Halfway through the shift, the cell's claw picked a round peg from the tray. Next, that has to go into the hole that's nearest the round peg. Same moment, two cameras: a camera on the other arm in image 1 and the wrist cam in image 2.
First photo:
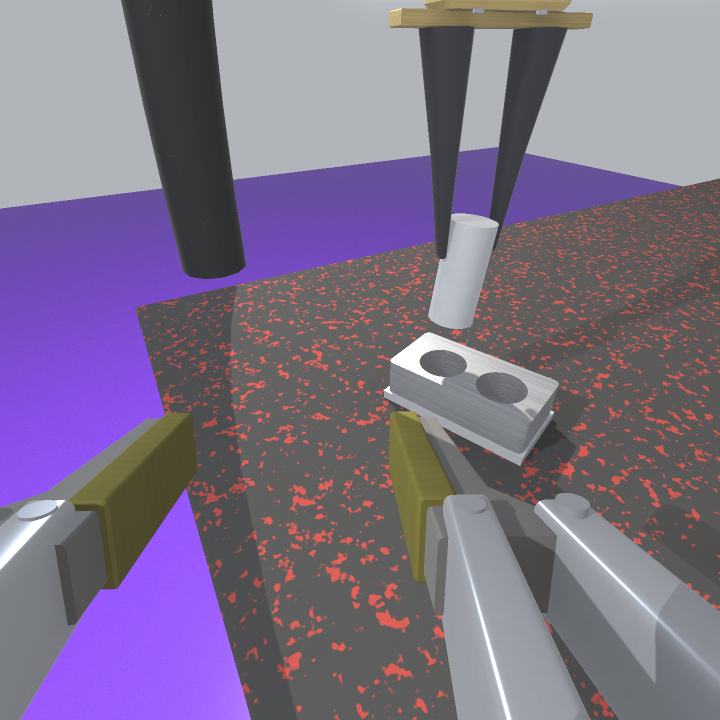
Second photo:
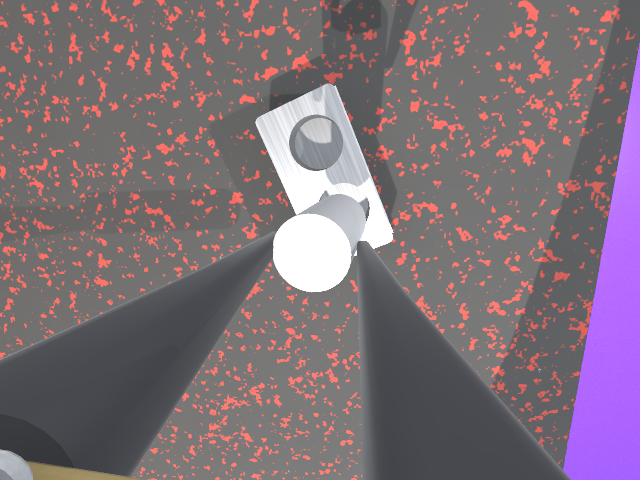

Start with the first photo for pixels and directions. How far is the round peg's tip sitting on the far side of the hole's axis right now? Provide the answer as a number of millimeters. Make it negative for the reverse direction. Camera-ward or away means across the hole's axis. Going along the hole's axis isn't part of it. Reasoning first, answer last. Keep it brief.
Leading end at [450, 318], hole at [443, 362]
Gap along the axis ≈ 34.9 mm
Pushed straight in, it lands at [444, 361]
Its miss has a component of 1.3 px away from the camera
Scale that way ≈ 0.81 px/mm
Offset = 1.3 / 0.81 = 1.6 mm
=> +1.6
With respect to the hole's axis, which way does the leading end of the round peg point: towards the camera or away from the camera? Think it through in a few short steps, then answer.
Leading end at [450, 318]
50 mm back along its center line: [468, 243]
If it were straight, that would be at [459, 244]
The difference has a component of 2.0 px away from the camera
At about 0.59 px/mm, that's 2.0 / 0.59 = 3.4 mm
Its tail end leans asin(3.4 / 50) = 4° that way, so its leading end points towards the camera
=> towards
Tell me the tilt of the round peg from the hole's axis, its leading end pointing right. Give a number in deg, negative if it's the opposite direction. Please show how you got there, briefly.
Leading end at [450, 318]
50 mm back along its center line: [468, 243]
If it were straight, that would be at [459, 244]
The difference has a component of 8.5 px right
At about 1.72 px/mm, that's 8.5 / 1.72 = 4.9 mm
Its tail end leans asin(4.9 / 50) = 6° that way, so its leading end points left
=> -6
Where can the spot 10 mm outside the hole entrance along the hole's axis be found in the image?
[444, 351]
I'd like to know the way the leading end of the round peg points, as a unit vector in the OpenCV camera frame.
[-0.10, 0.84, 0.54]
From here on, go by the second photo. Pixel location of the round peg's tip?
[338, 221]
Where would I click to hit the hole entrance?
[343, 209]
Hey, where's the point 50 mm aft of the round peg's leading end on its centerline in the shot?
[319, 244]
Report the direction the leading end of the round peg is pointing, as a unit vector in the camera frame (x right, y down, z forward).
[0.21, -0.23, 0.95]
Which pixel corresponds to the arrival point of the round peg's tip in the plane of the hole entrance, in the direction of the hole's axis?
[340, 210]
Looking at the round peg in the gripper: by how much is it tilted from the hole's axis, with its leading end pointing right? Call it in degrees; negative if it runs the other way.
+7
